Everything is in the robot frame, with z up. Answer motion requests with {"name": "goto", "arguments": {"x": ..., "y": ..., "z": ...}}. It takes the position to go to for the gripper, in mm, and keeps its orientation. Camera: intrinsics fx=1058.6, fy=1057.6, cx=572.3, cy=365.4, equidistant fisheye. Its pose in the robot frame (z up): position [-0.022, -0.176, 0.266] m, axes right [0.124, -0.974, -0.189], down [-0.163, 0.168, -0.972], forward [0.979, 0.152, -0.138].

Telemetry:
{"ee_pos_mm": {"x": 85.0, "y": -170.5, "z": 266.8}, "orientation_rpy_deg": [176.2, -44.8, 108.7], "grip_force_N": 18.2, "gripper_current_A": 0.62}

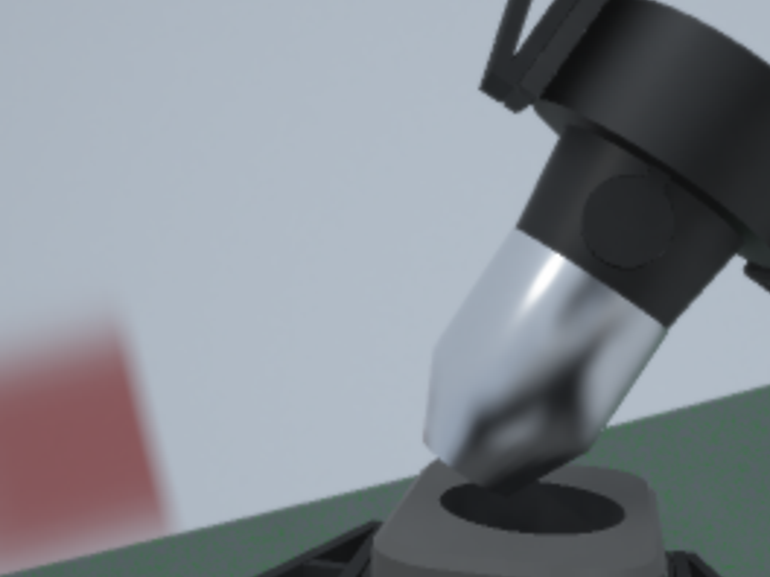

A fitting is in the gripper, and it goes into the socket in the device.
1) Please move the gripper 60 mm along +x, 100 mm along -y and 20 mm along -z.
{"name": "goto", "arguments": {"x": 145.0, "y": -270.5, "z": 246.8}}

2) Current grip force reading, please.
18.2 N

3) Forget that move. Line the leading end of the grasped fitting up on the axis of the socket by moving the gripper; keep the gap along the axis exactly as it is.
{"name": "goto", "arguments": {"x": 87.8, "y": -177.0, "z": 264.9}}
